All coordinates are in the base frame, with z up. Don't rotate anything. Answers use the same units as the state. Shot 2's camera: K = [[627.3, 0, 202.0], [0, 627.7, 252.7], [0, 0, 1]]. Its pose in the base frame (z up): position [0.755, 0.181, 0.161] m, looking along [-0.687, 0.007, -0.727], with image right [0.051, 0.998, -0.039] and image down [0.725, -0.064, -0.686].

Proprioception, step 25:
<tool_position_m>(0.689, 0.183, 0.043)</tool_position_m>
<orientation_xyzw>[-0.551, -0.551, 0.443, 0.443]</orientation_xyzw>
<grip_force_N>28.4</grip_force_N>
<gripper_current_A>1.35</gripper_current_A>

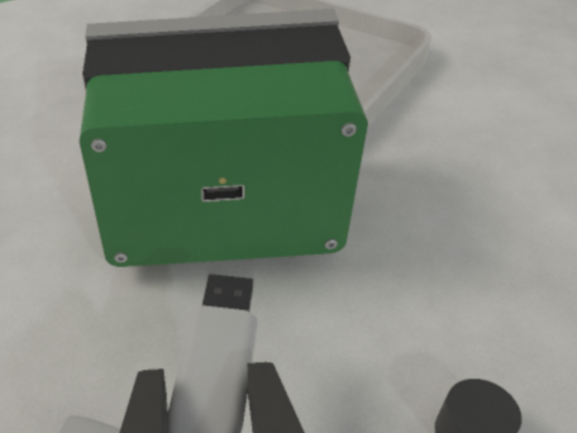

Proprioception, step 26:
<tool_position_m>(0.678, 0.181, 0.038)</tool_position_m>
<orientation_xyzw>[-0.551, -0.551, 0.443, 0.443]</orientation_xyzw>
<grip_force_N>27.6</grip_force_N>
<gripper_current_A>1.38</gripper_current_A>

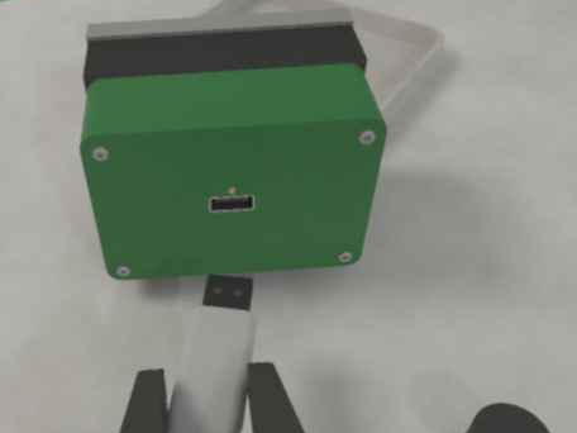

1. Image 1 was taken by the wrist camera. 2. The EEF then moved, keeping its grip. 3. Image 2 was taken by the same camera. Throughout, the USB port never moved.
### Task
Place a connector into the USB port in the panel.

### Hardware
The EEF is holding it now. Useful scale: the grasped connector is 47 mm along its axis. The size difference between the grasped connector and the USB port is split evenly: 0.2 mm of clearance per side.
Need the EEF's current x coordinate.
0.678
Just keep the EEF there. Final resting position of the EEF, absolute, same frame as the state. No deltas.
(0.678, 0.181, 0.038)
